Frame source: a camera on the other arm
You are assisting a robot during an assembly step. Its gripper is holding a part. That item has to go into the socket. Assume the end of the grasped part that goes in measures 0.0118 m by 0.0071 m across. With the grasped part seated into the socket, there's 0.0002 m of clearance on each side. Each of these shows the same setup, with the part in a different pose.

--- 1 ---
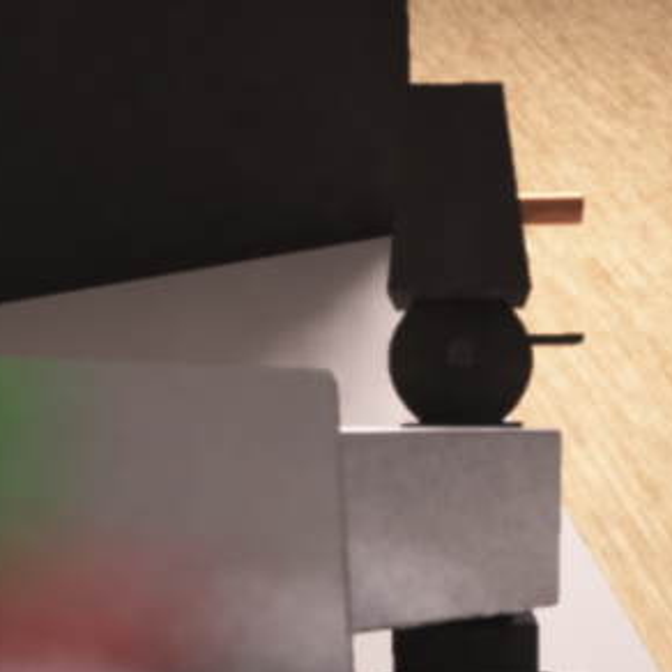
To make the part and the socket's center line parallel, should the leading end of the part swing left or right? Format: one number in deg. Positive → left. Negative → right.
0

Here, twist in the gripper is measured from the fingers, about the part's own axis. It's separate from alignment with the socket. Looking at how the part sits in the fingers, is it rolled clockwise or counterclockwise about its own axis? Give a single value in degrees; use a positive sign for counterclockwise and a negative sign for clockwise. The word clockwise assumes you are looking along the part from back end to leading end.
-32

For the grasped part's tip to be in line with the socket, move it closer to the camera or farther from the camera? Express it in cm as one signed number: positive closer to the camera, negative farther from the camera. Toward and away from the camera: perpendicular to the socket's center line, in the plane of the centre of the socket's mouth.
0.00
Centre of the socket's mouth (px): (465, 615)
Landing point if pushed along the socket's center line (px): (465, 615)

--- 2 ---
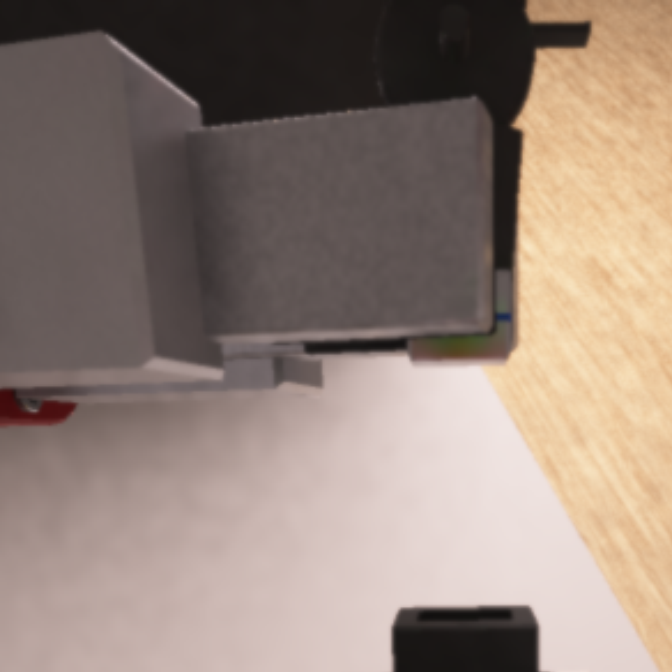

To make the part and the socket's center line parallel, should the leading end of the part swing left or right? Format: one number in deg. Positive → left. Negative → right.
0

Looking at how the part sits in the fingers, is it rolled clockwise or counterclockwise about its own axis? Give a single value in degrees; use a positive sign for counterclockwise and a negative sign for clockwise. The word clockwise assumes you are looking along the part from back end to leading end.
13

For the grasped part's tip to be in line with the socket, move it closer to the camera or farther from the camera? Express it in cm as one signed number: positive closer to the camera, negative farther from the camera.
0.00
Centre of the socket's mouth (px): (465, 615)
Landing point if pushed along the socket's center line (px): (463, 615)
